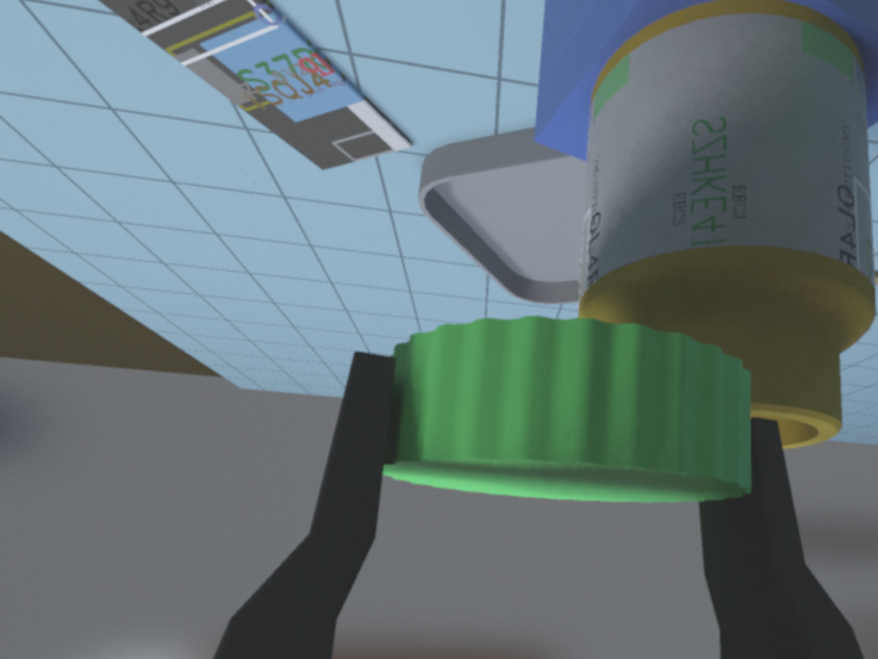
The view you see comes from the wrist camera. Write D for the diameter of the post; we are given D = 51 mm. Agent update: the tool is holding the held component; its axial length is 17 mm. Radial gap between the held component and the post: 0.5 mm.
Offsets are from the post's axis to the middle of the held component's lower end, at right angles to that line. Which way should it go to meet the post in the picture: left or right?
Right
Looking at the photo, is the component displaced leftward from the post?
Yes
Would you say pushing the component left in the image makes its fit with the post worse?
Yes
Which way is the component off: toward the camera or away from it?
Toward the camera, 42 mm.
